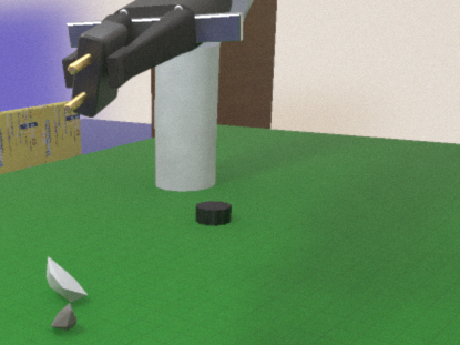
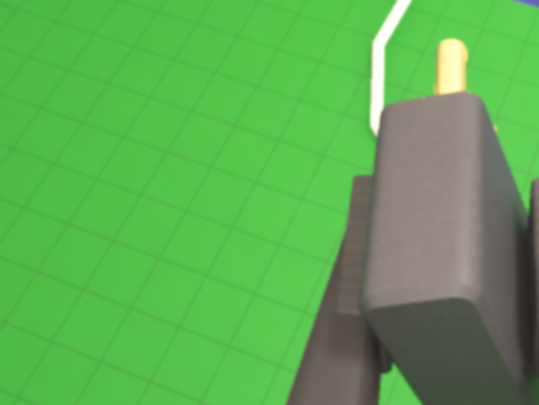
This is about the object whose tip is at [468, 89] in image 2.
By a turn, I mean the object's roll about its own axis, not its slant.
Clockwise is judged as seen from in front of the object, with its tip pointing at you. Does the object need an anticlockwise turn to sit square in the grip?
yes
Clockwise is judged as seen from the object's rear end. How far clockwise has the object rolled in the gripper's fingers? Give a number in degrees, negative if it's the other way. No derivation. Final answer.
-16
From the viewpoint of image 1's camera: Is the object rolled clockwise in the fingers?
yes
